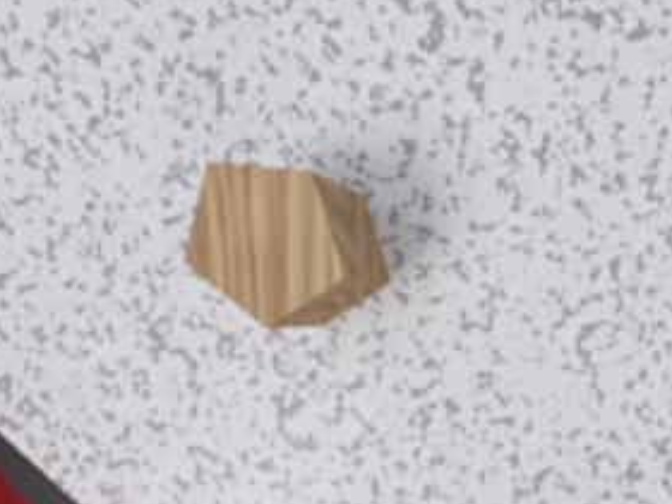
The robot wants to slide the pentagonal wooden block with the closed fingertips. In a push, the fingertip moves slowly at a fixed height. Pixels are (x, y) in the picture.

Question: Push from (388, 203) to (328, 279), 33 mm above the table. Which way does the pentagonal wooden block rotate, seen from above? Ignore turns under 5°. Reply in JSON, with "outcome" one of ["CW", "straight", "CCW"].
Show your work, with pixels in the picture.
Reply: In the picture, it goes mostly down.
The center of mass is at (296, 248). Projected to the push's height, it's at (279, 244).
The push's line passes right of the center of mass.
Pushing down, right of the center of mass, turns it clockwise.
Answer: {"outcome": "CW"}
